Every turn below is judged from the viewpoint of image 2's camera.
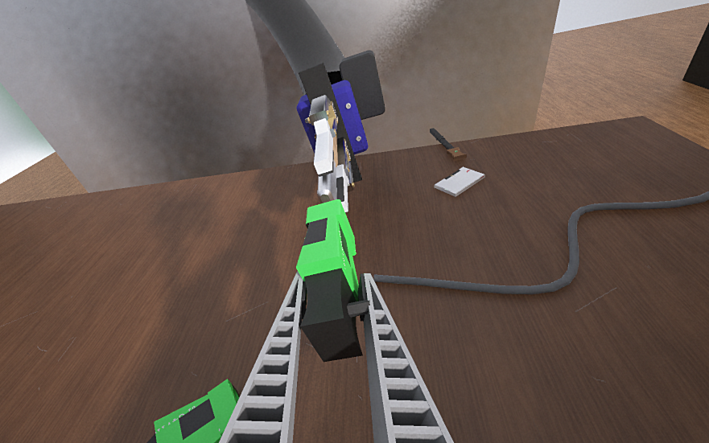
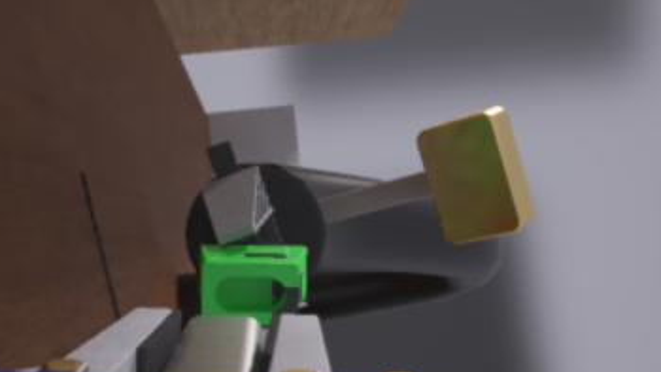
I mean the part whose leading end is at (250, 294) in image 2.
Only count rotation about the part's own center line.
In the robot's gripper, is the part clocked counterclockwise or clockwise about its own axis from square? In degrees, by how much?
20.9° clockwise

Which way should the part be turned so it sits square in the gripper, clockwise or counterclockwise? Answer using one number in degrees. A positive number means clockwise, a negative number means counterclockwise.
-20.9

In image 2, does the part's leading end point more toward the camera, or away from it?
Toward
